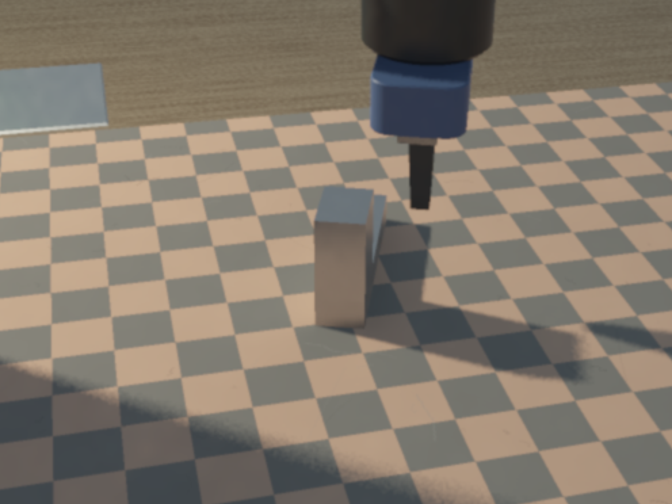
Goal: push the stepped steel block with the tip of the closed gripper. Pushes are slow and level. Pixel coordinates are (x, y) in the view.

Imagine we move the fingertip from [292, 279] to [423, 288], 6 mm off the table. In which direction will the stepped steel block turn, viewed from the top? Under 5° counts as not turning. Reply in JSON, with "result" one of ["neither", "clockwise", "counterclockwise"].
{"result": "counterclockwise"}
